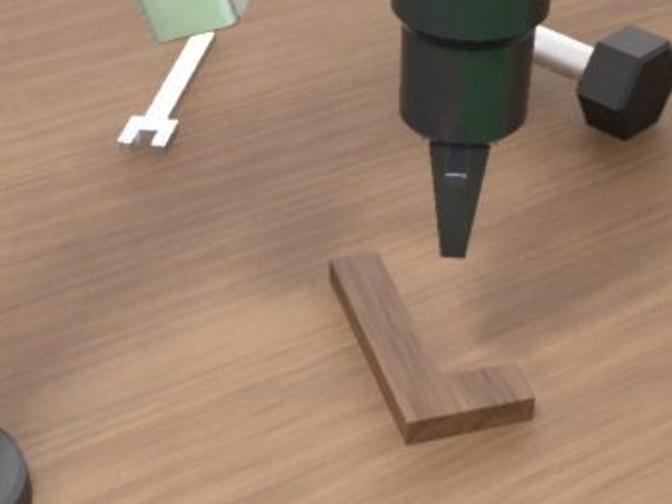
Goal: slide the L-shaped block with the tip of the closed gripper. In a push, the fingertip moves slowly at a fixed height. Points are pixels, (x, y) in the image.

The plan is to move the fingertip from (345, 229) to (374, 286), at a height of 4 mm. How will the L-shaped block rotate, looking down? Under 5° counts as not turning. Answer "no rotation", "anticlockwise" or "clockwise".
no rotation
